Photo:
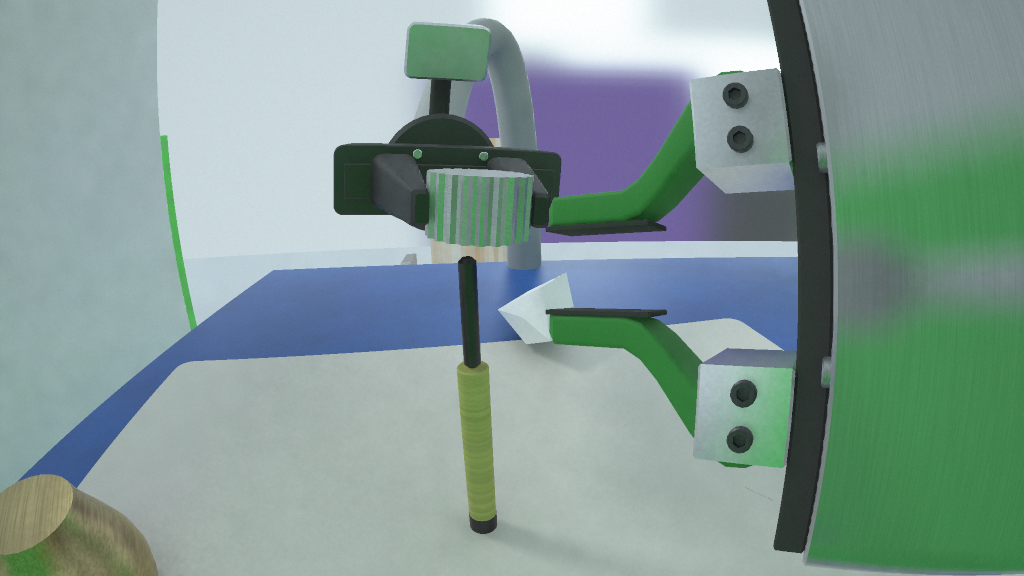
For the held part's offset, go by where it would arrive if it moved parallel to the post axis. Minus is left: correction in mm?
-3.9 mm

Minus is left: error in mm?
3.9 mm

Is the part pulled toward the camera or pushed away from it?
pulled

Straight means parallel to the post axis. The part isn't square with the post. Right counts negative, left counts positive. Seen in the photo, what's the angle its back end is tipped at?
-5°

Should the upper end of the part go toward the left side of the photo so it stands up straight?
Yes
